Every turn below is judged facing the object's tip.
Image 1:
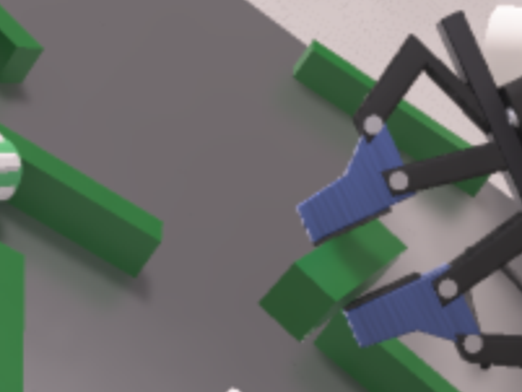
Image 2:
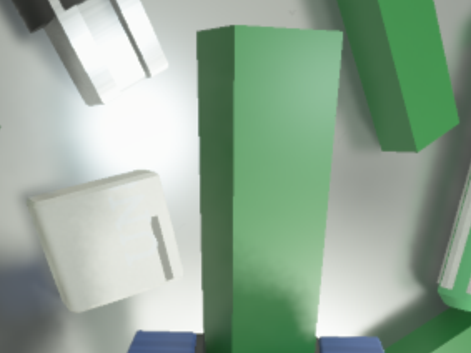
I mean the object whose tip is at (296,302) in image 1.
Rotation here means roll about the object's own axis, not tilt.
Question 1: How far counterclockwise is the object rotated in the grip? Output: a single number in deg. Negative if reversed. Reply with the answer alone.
+23
